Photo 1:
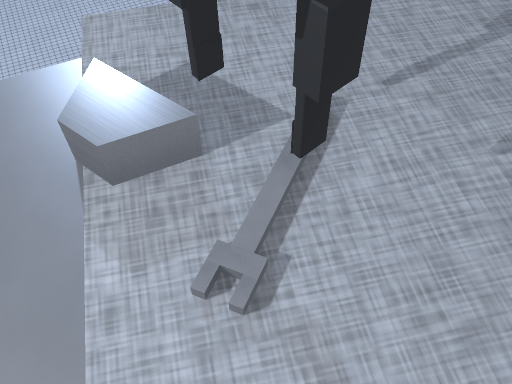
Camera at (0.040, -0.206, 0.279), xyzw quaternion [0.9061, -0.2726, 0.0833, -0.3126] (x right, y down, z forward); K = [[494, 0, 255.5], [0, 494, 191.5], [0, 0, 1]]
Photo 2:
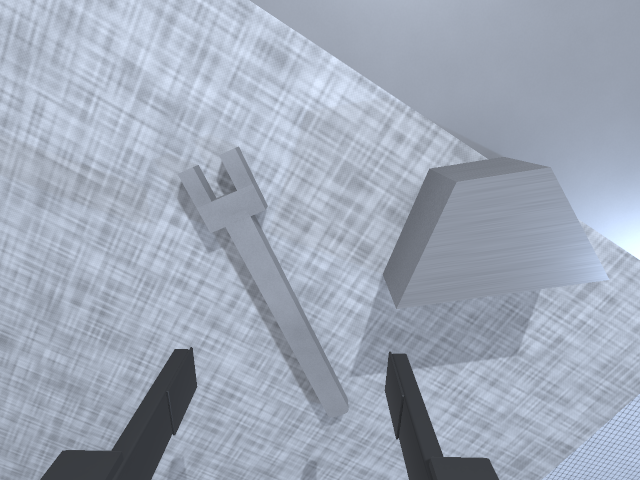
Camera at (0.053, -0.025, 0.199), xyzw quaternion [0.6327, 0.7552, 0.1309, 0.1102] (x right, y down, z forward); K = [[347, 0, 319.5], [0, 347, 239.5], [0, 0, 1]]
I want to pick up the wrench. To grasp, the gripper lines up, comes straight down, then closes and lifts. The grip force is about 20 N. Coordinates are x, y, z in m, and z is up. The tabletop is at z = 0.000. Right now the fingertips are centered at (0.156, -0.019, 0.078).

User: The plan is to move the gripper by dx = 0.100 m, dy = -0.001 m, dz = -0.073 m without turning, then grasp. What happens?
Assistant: A finger hits the wrench on the way in.
